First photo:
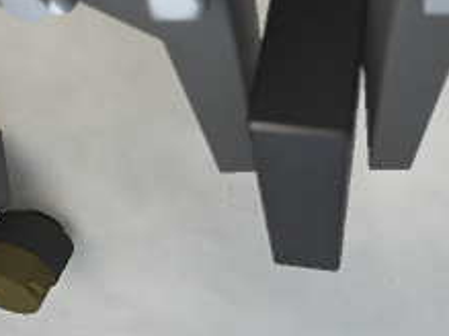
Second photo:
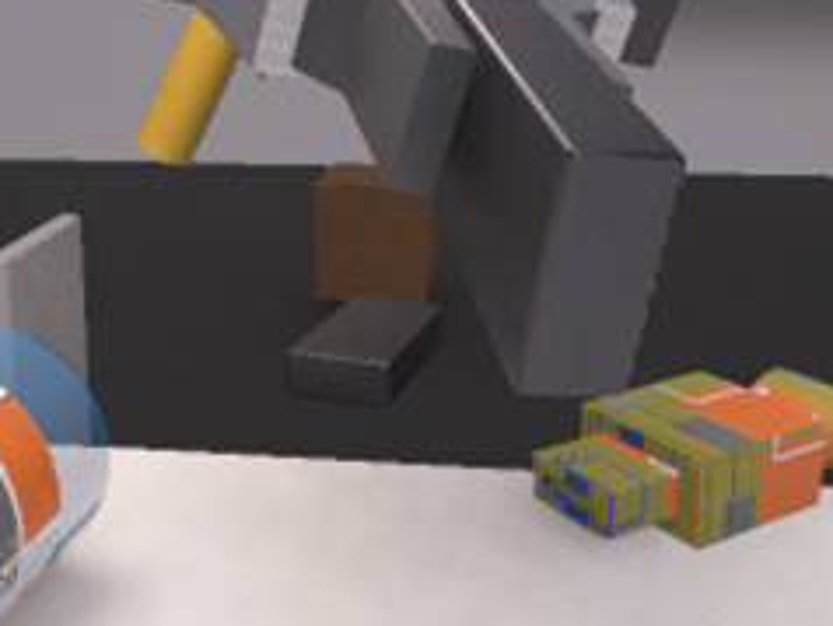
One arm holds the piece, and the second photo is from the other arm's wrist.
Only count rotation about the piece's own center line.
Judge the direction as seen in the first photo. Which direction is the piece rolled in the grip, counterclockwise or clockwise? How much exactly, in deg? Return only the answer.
Clockwise, 8°
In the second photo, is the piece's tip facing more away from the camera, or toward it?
Toward
